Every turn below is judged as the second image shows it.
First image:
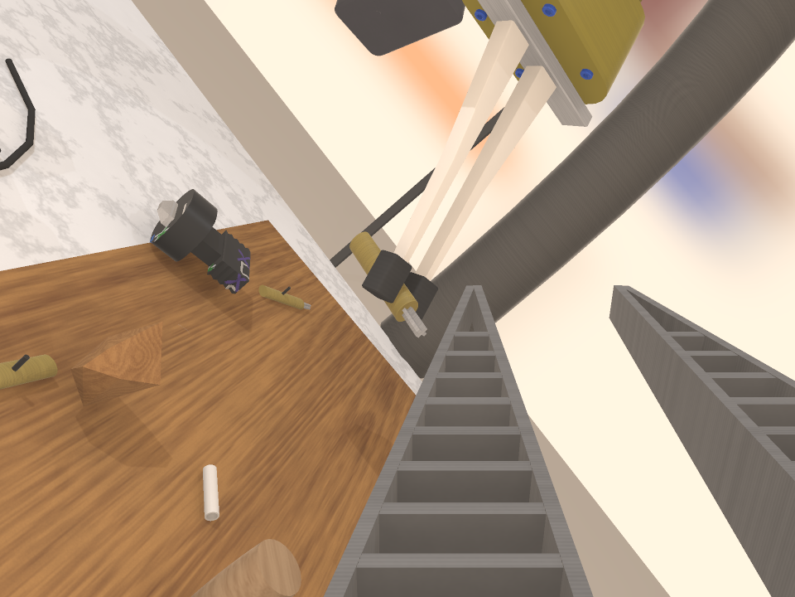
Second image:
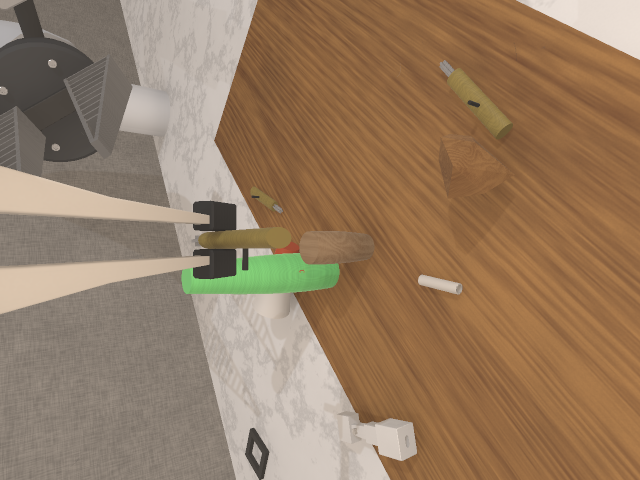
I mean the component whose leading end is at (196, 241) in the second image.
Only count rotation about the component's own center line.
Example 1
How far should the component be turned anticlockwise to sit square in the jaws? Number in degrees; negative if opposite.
+2
